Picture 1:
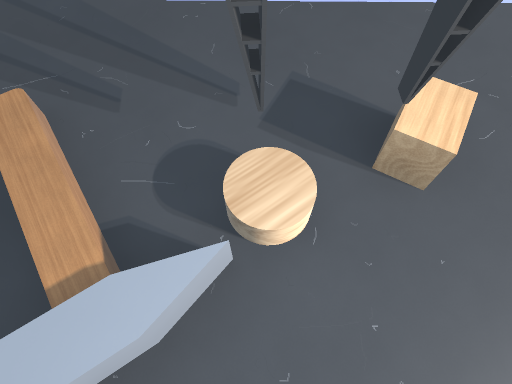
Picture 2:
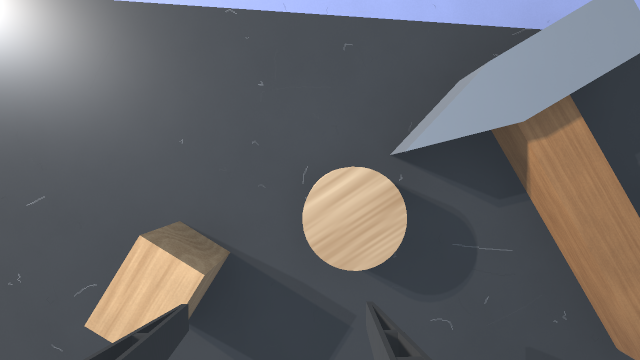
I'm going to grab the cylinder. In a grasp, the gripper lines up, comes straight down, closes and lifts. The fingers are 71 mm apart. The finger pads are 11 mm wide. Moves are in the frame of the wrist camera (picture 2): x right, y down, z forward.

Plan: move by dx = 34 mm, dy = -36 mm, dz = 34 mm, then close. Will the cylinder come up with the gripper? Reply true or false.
true

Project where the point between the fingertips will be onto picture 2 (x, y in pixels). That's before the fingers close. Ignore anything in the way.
(353, 216)

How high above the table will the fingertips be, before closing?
13 mm

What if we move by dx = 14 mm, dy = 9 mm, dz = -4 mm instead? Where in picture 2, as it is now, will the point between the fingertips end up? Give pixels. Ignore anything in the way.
(311, 343)

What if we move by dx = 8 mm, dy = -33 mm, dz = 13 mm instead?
(298, 228)
